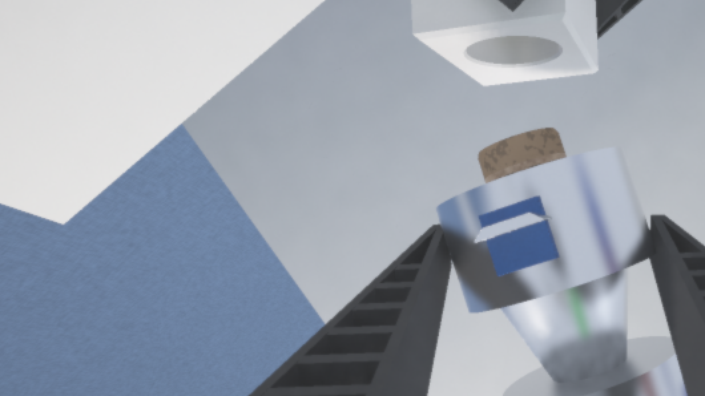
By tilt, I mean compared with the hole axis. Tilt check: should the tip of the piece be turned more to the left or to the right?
right
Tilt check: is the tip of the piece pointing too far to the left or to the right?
left
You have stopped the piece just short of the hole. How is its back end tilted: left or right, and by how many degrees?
Right, 15°
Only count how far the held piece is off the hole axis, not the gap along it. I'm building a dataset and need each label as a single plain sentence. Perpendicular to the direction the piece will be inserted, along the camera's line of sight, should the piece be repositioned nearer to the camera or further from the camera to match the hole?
It should be repositioned further from the camera.
